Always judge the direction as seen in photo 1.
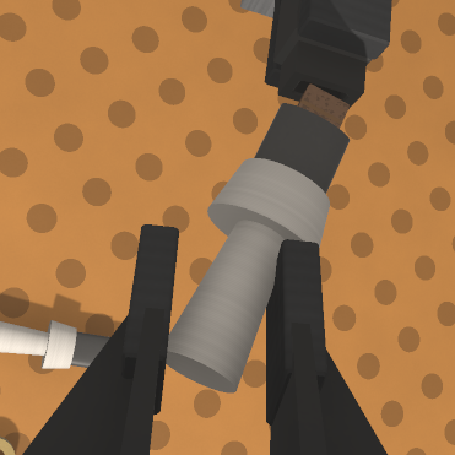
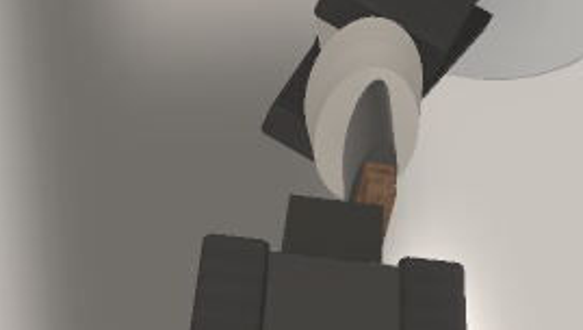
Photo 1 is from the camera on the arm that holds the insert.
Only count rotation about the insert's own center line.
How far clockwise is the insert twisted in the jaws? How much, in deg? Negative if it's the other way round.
8.8
